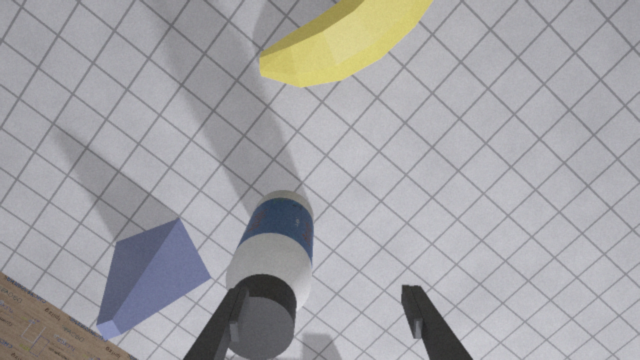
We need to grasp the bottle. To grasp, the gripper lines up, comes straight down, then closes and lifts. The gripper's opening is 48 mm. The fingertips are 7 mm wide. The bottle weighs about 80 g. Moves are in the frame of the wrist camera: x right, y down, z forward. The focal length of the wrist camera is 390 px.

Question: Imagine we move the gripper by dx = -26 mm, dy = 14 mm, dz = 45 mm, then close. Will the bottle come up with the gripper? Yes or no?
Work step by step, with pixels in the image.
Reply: Open fingertips: (207, 297) and (319, 295)
Their height above the table: 86 mm
Way in: clear.
The fingers overlap it by 23 mm from their tips.
Width at the pads: 30 mm
Once gripped, the pads press on it about 20° from head-on.
Weight: about 80 g
Center of mass: (275, 254), 1 mm horizontally from the middle of where it's gripped
The pads can hold that.
Answer: Yes
